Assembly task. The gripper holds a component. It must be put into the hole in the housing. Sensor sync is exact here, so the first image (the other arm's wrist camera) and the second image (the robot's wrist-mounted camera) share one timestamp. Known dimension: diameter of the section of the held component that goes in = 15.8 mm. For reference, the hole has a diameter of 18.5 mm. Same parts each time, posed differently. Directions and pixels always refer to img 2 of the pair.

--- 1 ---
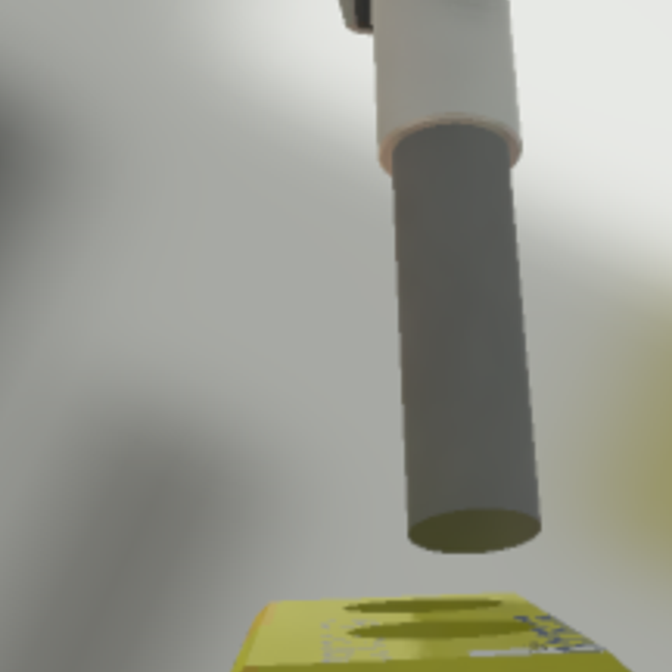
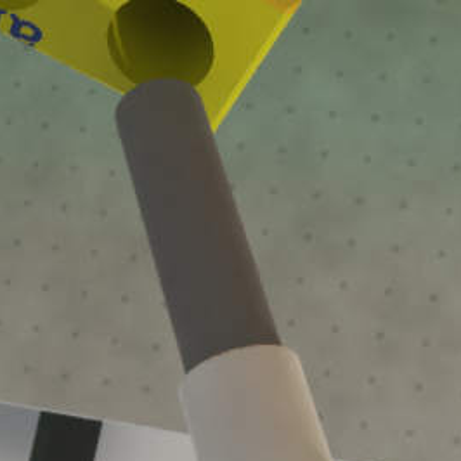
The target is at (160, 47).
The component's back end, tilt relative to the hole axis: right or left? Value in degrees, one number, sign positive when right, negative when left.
21

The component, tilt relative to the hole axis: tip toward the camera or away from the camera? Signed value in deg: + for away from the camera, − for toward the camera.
-6

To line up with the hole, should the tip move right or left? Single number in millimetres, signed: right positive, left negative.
-2

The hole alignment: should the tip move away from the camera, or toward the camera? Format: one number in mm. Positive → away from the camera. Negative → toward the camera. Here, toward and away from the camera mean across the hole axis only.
-7

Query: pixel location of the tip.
(159, 112)

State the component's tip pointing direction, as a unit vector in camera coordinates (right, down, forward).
[-0.29, -0.90, 0.32]

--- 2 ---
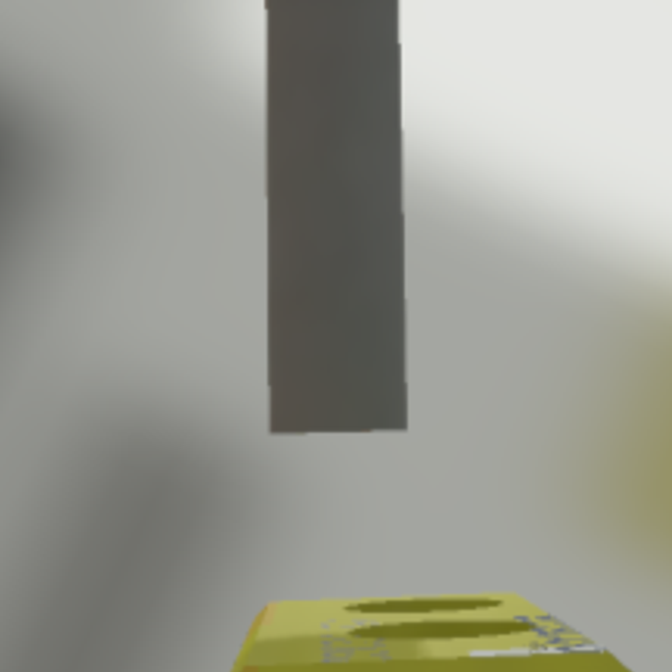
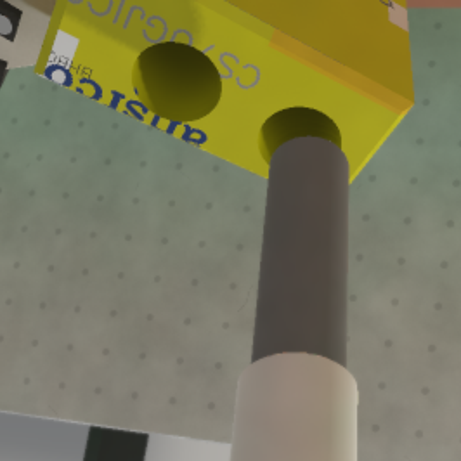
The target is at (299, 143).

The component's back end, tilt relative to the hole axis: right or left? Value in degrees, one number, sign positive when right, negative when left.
-1

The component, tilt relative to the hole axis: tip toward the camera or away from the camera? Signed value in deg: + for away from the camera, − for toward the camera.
0

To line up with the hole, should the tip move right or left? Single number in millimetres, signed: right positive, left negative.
-2

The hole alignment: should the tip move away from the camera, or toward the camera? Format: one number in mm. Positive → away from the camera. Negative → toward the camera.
10

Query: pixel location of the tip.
(309, 169)

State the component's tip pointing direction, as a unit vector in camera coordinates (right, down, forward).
[0.05, -0.84, 0.54]

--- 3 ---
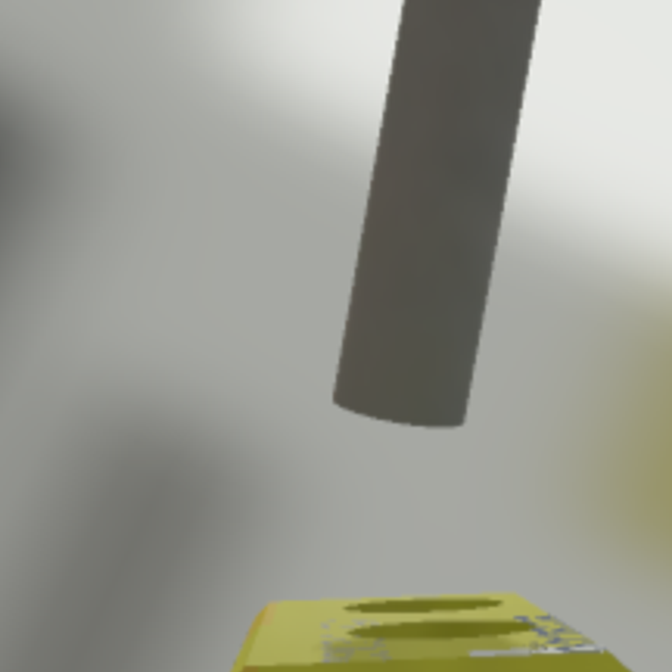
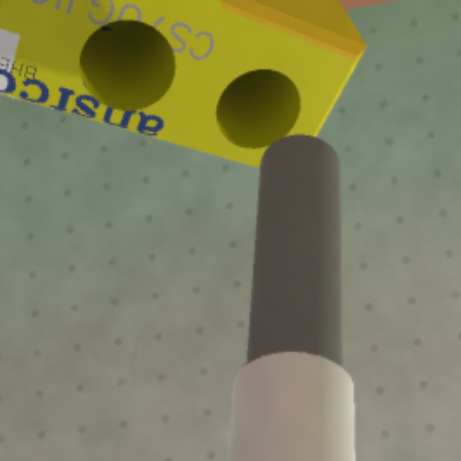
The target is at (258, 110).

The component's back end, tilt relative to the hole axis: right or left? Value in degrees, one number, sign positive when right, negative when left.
-17

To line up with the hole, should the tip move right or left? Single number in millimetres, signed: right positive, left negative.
-3

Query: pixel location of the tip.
(300, 168)

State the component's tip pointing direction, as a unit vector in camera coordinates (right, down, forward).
[0.03, -0.84, 0.53]

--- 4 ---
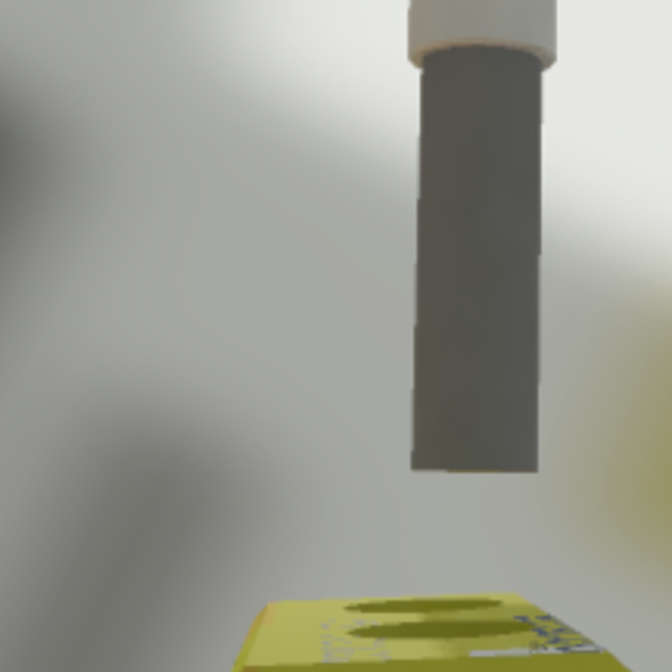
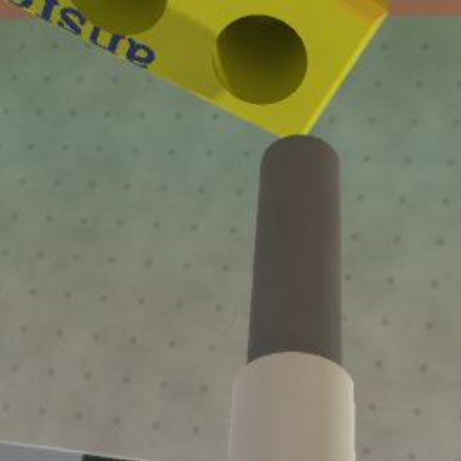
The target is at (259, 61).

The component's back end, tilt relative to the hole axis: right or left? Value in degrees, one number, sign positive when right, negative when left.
0

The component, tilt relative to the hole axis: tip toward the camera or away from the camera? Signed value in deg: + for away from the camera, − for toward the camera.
-3

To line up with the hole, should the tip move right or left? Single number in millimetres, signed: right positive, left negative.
-9

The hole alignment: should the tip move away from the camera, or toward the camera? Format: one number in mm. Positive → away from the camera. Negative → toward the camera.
-13

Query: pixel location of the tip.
(300, 168)

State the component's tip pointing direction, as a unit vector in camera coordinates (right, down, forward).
[0.03, -0.84, 0.53]
